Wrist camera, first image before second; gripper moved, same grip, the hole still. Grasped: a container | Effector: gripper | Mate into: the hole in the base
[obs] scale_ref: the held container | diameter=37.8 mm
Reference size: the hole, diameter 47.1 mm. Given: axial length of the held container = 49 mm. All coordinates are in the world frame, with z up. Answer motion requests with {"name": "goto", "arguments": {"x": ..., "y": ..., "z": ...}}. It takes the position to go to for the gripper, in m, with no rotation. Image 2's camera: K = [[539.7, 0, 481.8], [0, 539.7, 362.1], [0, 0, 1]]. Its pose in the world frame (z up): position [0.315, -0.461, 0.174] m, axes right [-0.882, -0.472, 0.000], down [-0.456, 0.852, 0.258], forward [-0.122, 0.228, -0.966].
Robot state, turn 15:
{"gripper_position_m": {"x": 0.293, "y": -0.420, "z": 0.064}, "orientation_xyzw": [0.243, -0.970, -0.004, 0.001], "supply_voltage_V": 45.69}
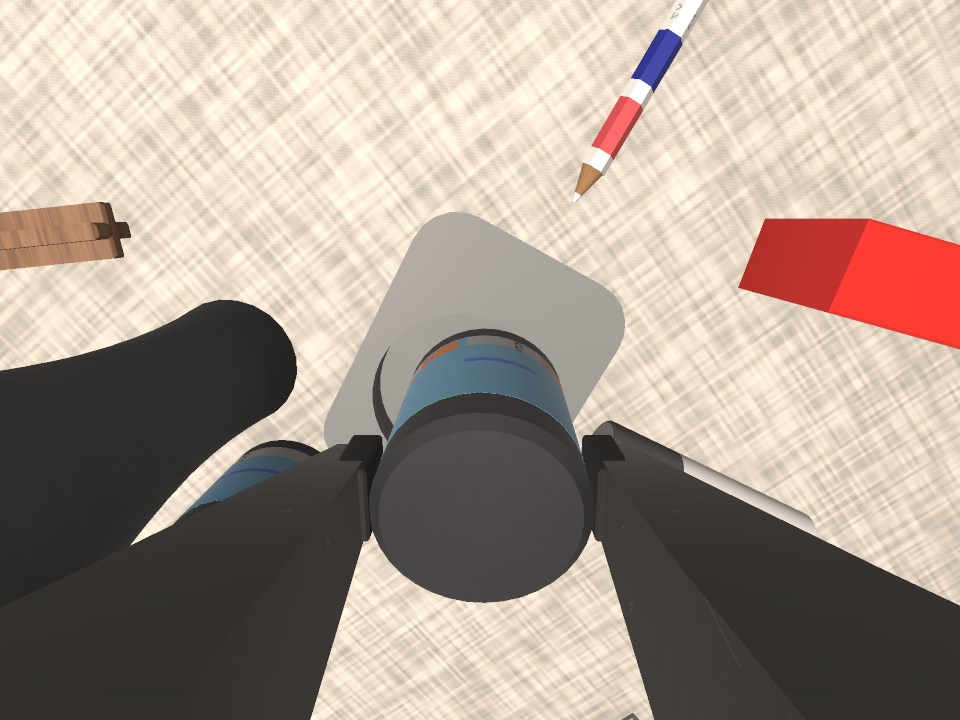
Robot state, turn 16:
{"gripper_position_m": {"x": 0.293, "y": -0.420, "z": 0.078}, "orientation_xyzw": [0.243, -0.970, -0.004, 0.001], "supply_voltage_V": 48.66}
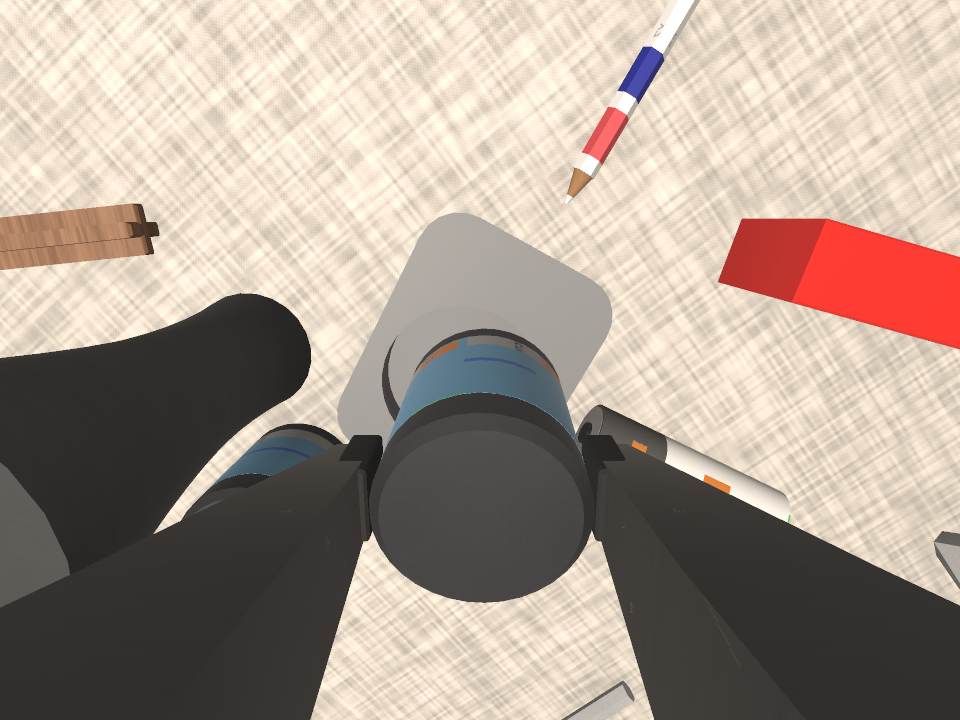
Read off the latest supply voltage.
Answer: 48.66 V

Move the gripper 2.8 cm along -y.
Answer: {"name": "goto", "arguments": {"x": 0.293, "y": -0.448, "z": 0.078}}
